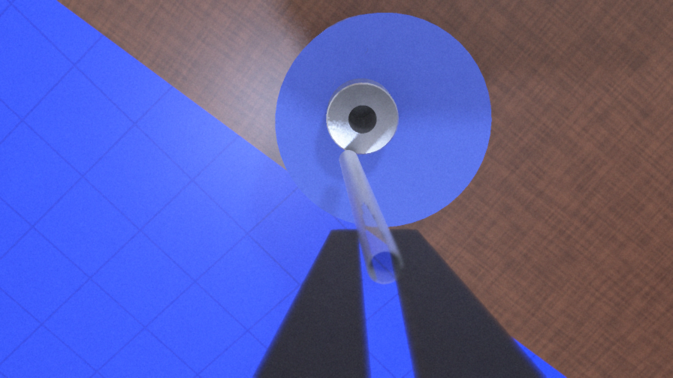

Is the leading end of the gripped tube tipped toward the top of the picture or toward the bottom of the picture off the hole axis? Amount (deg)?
2.5° down

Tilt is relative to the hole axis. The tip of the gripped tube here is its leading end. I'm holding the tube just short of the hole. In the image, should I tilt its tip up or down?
Up

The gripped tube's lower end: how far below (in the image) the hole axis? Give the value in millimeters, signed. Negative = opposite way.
11

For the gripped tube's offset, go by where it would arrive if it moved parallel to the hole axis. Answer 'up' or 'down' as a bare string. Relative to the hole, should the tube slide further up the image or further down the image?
up

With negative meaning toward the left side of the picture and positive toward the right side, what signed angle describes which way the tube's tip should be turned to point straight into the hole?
+2.6°

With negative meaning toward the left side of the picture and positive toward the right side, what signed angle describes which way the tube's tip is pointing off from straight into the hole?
-2.6°

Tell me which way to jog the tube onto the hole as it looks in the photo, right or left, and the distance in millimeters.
Right, 4 millimeters
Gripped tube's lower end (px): (348, 159)
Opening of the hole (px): (362, 119)
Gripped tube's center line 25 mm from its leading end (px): (354, 176)
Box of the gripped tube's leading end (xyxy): [339, 150, 357, 168]
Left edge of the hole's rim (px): (348, 119)
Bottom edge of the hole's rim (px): (362, 133)
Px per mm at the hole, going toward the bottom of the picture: 3.4
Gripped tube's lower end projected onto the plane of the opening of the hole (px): (348, 157)
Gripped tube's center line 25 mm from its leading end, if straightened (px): (349, 180)
